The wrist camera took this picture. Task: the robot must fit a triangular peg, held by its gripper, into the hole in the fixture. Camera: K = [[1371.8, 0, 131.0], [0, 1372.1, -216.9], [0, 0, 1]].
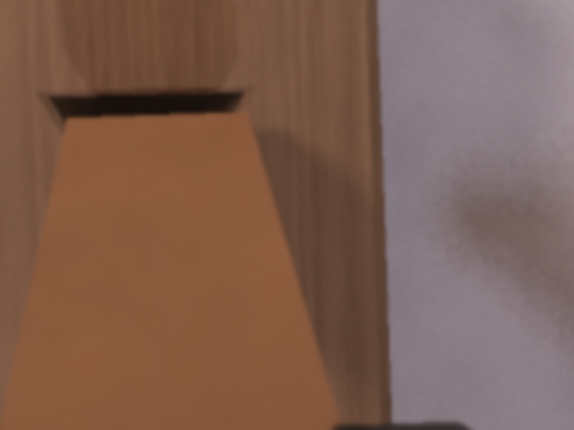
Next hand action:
Tilt the triangular peg's back end 3° to the left, pivoting on its tip. Shift the triangular peg 1.9 mm to the left. Then slide it straight in.
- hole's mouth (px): x=147, y=153
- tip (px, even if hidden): x=158, y=165
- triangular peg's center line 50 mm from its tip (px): x=163, y=302
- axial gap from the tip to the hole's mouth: 5.7 mm
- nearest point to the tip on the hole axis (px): x=145, y=164
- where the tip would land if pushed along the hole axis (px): x=160, y=153
